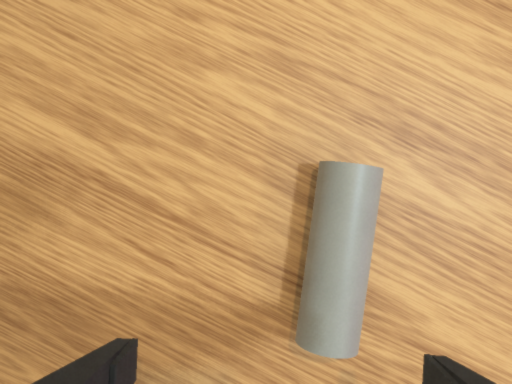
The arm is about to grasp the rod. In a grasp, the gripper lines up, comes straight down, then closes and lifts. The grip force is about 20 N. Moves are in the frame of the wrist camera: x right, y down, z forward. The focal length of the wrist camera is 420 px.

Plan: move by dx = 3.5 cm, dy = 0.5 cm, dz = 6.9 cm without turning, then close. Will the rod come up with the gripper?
No

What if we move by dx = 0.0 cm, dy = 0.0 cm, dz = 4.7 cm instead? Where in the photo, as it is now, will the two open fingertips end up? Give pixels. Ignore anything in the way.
(164, 320) and (383, 332)
